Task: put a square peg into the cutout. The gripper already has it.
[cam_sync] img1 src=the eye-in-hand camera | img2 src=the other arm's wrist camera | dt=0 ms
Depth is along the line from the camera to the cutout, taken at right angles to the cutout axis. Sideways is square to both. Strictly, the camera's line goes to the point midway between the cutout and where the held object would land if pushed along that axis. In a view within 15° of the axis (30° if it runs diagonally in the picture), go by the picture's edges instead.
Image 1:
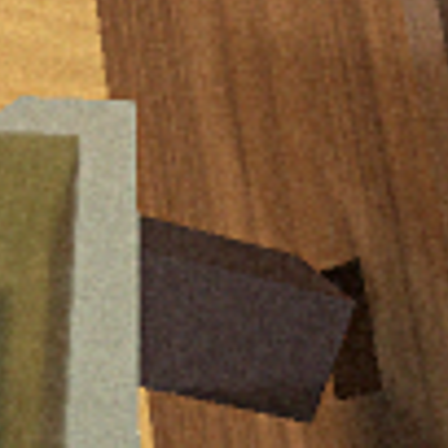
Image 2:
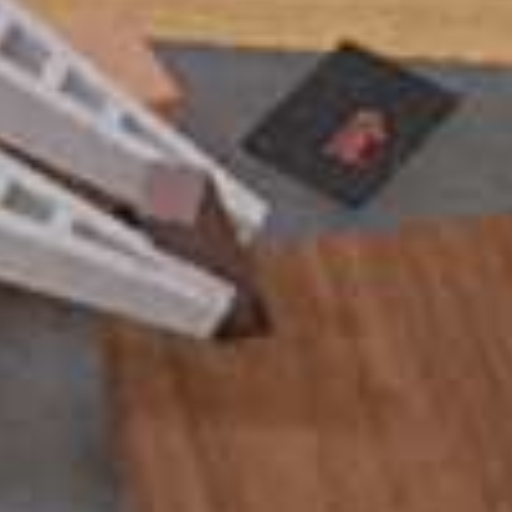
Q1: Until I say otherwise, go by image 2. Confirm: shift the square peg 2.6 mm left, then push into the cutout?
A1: Not yet. That move goes the wrong way. Swing the square peg's back end 10.2 degrees right and 20.2 degrees farther from the camera, pivoting on its tip. Turn it 28.2 degrees counterclockwise, as seen from its back end. Shift the square peg 2.6 mm right. Then slide it straight in.

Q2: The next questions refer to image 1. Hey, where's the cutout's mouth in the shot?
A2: [347, 330]

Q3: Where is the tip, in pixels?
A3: [306, 337]

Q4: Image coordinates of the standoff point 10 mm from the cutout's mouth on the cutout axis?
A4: [208, 353]

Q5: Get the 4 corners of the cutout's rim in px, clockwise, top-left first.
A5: [314, 273], [359, 257], [382, 391], [335, 401]

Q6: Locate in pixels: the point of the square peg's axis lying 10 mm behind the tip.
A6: [179, 307]

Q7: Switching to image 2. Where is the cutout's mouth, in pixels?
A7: [240, 316]

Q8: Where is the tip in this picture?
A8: [224, 300]

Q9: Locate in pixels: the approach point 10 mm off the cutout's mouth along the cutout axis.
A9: [243, 271]

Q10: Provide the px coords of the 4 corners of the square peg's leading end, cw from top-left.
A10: [205, 269], [257, 279], [243, 331], [190, 320]

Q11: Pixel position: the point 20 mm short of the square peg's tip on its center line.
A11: [199, 249]

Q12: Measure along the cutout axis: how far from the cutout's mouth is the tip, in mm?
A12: 4.0 mm

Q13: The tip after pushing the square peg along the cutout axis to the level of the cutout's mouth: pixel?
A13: [223, 318]

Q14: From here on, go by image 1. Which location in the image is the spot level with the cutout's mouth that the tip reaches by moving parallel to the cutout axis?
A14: [362, 328]

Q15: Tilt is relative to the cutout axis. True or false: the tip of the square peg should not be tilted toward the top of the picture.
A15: False

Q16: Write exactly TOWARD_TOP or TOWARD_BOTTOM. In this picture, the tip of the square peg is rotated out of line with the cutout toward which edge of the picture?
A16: TOWARD_BOTTOM
